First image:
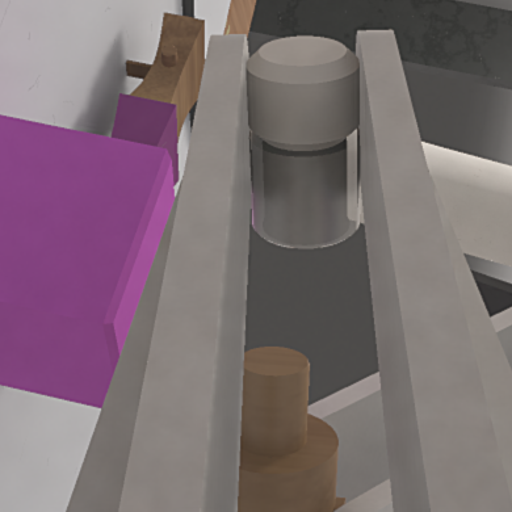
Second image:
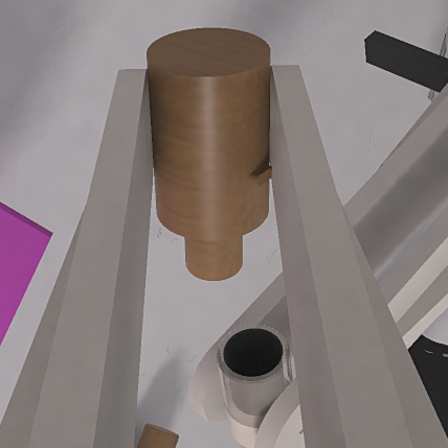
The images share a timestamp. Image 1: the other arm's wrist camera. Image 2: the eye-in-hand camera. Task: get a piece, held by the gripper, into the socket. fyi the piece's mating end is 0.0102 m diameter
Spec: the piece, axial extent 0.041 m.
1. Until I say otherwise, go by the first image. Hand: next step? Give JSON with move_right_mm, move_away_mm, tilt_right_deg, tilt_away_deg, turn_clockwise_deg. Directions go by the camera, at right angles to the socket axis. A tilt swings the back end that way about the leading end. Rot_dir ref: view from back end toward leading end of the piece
{"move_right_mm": 4.9, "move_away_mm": -2.0, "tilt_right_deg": 4, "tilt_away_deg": 11, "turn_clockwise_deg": 0}
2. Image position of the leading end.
(273, 360)
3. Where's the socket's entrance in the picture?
(306, 223)
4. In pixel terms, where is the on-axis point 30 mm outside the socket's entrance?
(309, 411)
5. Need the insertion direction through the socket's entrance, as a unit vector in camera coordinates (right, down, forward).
[-0.02, -0.92, -0.39]
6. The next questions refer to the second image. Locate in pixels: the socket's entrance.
(253, 351)
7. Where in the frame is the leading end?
(214, 264)
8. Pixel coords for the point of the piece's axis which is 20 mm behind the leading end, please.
(211, 167)
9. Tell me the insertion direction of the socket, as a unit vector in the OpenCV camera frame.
[0.10, 0.78, 0.62]
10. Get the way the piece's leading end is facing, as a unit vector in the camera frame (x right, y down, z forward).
[0.01, 0.88, 0.48]
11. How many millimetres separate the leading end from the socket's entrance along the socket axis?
23 mm
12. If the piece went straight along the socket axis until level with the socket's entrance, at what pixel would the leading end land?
(227, 345)
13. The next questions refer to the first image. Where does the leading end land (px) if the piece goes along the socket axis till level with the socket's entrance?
(268, 217)
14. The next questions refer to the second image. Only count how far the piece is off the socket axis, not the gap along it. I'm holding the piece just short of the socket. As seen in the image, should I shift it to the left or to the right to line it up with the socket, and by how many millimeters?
To the right, 5 mm
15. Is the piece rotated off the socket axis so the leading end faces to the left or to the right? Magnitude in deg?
6° left
